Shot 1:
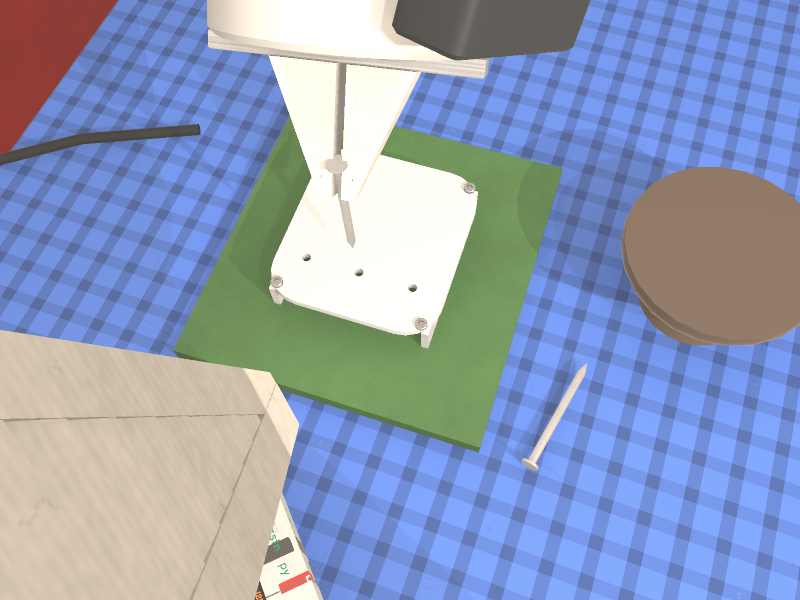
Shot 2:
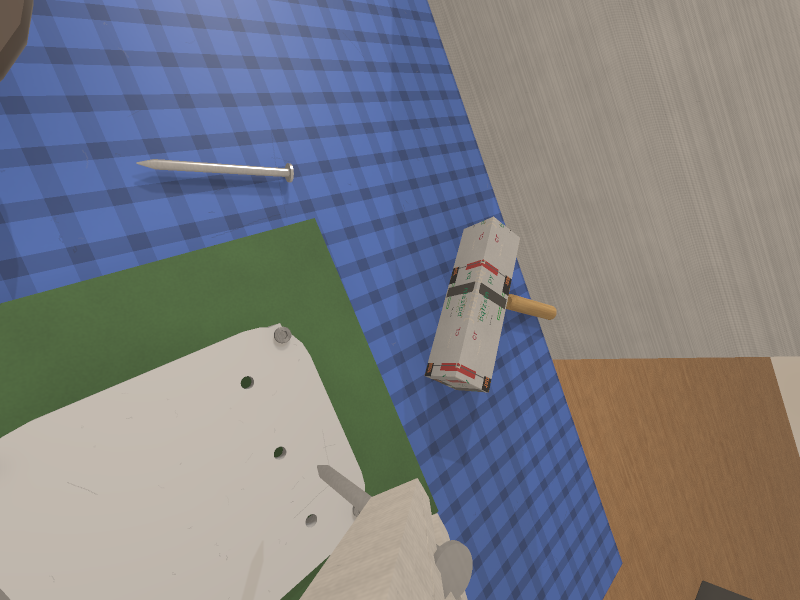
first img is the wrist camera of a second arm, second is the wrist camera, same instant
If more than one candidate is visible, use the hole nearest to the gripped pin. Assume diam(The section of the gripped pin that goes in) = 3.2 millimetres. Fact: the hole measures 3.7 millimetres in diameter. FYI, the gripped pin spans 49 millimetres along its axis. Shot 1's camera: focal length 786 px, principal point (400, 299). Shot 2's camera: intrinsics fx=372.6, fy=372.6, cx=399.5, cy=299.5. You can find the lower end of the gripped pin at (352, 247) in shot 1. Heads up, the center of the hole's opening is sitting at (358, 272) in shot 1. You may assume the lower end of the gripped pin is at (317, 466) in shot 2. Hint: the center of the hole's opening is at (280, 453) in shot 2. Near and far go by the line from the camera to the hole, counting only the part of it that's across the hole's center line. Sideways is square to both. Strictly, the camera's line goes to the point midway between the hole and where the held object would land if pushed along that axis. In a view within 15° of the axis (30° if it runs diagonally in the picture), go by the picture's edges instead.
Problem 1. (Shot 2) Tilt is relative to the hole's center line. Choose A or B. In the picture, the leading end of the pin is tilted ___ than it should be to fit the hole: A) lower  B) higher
B
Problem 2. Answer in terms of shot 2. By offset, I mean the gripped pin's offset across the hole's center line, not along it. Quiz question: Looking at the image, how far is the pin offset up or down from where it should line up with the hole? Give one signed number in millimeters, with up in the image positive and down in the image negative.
+2.0 mm
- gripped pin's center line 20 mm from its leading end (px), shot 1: (346, 216)
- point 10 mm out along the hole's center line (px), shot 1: (357, 260)
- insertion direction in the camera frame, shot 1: [0.03, 0.44, 0.90]
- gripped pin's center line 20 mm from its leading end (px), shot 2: (354, 494)
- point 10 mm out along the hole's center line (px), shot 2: (291, 460)
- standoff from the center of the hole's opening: 23.9 mm
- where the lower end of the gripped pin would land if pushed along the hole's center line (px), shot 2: (286, 448)
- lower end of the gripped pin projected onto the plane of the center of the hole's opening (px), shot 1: (357, 277)
